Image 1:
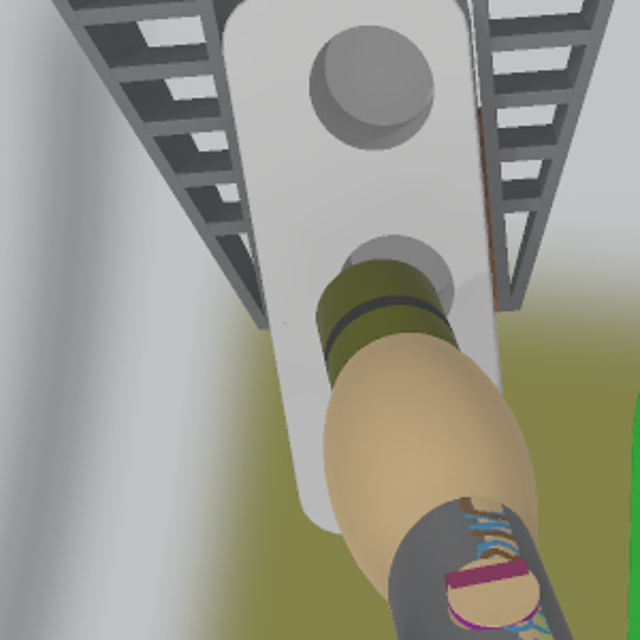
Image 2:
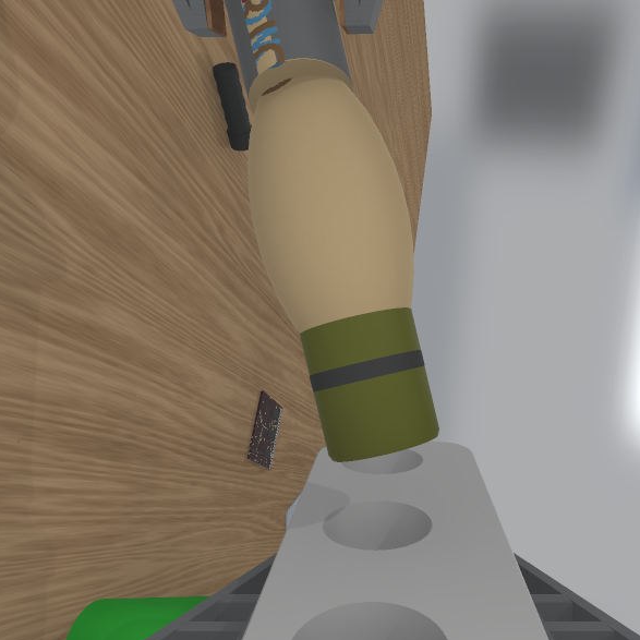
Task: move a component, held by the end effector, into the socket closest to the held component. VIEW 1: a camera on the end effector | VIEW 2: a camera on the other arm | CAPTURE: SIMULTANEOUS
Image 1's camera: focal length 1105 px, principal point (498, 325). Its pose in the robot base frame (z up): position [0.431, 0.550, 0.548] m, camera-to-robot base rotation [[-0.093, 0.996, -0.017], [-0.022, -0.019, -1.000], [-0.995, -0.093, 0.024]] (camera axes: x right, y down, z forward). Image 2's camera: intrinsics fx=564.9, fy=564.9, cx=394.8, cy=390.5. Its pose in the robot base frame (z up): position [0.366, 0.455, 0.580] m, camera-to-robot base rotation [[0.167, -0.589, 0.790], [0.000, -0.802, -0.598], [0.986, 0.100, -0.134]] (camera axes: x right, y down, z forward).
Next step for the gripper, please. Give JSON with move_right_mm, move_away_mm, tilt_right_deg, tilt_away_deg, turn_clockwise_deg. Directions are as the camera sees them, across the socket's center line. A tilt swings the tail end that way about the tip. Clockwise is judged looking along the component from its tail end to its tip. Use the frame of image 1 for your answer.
{"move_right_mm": 2.0, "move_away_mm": 1.8, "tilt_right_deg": -16, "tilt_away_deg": -6, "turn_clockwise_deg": 0}

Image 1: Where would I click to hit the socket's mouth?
(396, 290)

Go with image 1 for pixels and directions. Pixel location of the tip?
(377, 310)

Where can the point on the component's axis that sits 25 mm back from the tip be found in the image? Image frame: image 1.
(411, 417)

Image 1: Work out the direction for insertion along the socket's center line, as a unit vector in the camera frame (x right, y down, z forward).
[-0.01, -0.39, 0.92]

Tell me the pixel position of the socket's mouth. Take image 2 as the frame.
(377, 523)

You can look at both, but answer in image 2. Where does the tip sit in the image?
(385, 447)

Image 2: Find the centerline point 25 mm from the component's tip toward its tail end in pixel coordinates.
(346, 284)

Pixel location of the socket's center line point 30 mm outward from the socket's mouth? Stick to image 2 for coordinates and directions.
(376, 335)

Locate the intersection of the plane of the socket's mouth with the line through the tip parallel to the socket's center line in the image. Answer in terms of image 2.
(385, 529)

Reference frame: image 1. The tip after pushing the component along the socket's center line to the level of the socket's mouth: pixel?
(385, 276)
